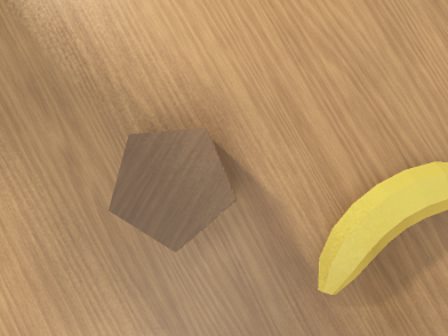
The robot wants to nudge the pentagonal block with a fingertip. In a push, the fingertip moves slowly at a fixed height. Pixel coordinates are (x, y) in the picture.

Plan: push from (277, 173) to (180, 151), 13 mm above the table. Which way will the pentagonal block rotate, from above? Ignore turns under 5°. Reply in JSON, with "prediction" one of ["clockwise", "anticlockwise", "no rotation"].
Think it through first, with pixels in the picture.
In the picture, it goes mostly left.
The center of mass is at (176, 185).
The push's line passes above the center of mass.
Pushing left, above the center of mass, turns it counterclockwise.
Answer: {"prediction": "anticlockwise"}
